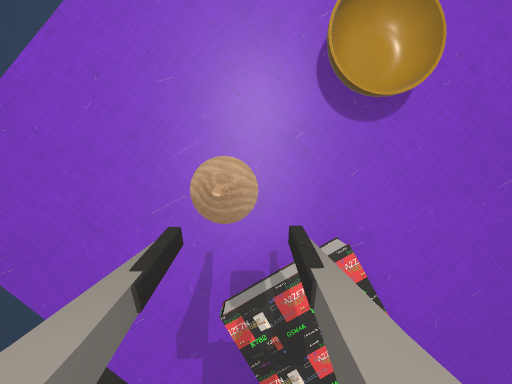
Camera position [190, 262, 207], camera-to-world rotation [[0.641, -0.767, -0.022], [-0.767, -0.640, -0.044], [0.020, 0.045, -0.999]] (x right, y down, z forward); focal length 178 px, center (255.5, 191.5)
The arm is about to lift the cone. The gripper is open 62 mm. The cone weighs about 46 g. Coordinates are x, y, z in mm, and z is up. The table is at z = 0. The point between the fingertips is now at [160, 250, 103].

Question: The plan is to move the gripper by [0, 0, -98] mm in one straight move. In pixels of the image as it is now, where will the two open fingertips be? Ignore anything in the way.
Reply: [216, 210] and [271, 210]

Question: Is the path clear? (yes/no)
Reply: no
